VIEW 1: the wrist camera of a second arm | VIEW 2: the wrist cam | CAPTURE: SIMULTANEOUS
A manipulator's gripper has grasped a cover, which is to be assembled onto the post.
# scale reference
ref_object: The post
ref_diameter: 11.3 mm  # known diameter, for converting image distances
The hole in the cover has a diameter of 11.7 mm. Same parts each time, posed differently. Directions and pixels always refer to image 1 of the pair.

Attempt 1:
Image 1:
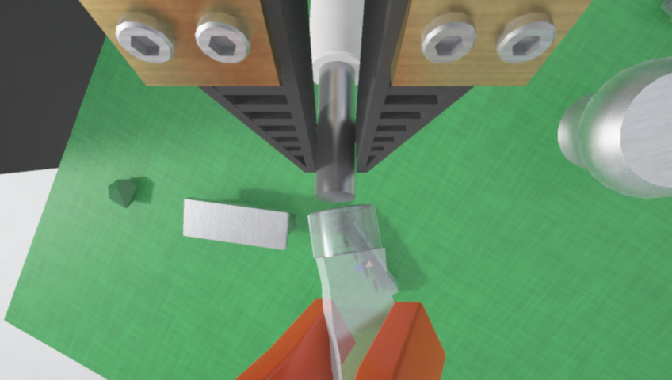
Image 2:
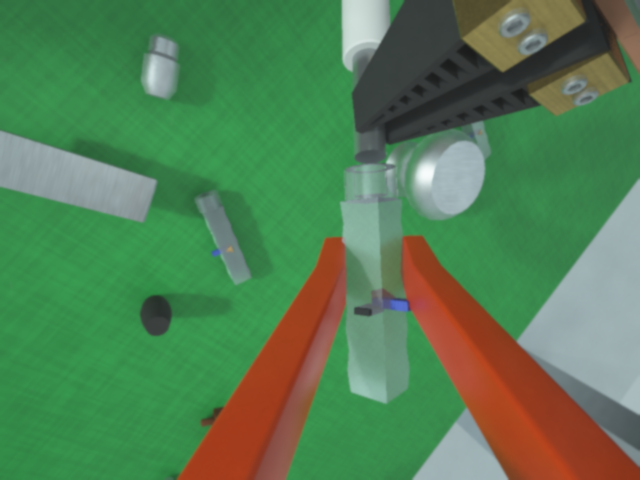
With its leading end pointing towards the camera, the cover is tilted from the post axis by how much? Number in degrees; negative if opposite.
8
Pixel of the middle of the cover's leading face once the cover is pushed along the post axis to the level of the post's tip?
(341,199)
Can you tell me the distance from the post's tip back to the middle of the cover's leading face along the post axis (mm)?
3.2

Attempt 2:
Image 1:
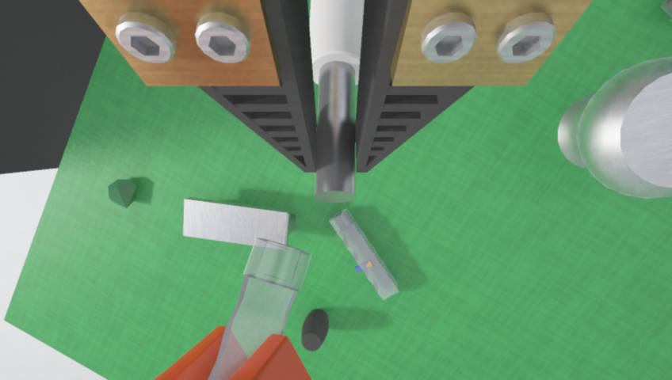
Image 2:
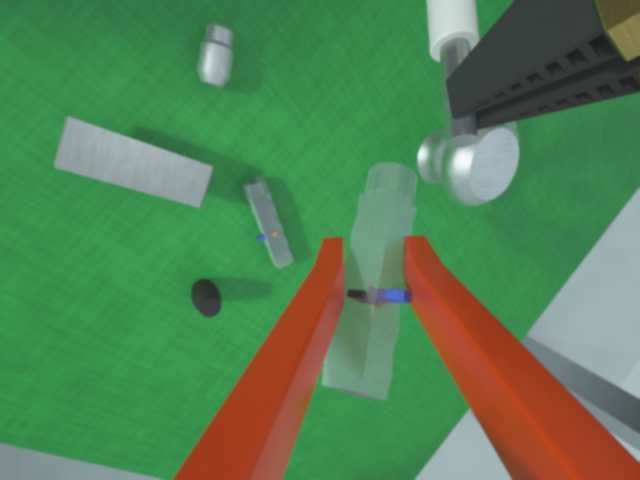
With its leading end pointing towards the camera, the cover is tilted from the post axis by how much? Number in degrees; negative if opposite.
3
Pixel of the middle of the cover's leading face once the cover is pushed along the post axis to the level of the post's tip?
(286,213)
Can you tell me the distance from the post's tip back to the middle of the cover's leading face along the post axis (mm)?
10.9

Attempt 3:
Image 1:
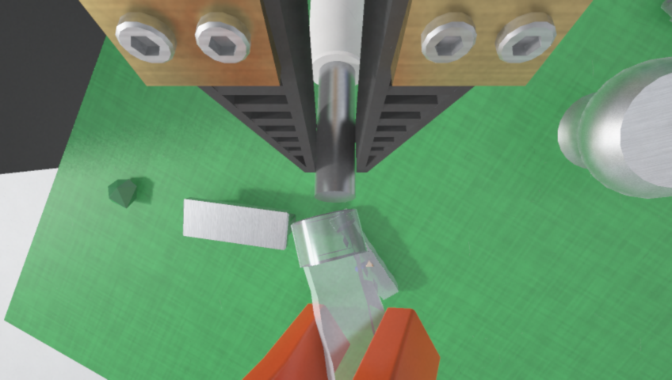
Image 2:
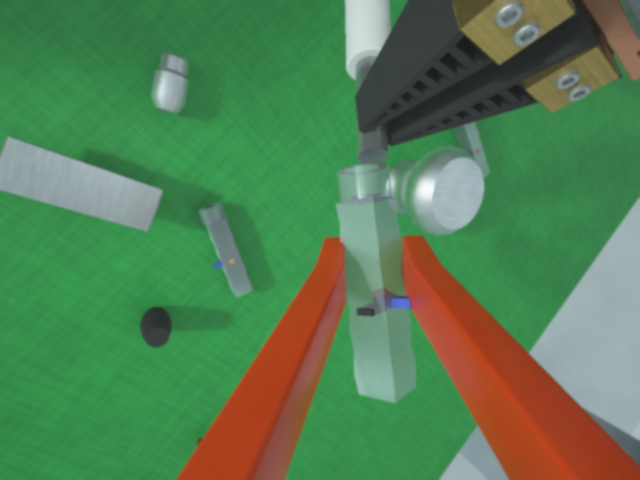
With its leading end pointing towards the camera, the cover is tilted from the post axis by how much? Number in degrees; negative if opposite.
8
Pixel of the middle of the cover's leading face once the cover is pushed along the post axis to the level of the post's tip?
(324,199)
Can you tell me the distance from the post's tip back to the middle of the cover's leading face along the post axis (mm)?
5.0

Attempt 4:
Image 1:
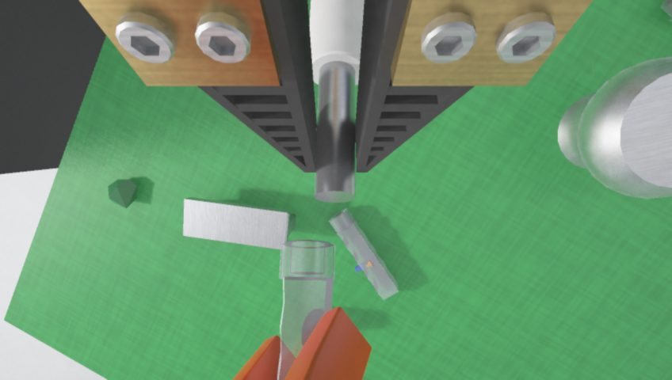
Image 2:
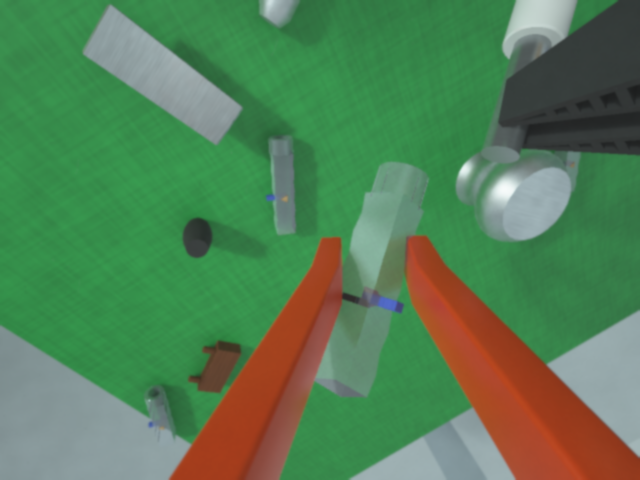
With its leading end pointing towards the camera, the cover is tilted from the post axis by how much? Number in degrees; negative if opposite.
-1
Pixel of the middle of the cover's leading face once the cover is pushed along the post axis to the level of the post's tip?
(309,219)
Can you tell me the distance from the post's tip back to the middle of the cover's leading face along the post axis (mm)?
8.8
